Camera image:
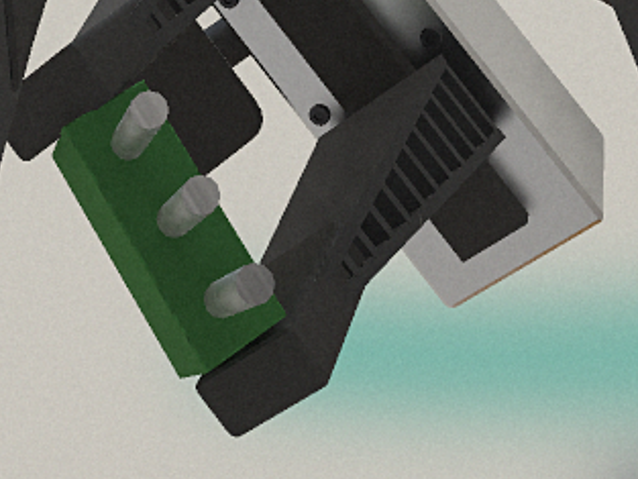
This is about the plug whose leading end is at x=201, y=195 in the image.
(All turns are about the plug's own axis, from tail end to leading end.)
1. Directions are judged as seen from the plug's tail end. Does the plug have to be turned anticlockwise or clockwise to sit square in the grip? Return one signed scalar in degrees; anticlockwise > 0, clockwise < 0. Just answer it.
-9
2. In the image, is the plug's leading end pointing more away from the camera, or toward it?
Toward
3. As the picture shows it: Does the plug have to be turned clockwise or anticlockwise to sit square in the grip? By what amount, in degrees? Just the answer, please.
Anticlockwise, 9 degrees
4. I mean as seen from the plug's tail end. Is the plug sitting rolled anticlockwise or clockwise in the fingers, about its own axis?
Anticlockwise
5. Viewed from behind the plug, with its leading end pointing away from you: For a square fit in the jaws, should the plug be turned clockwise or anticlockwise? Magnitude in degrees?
Clockwise, 9 degrees
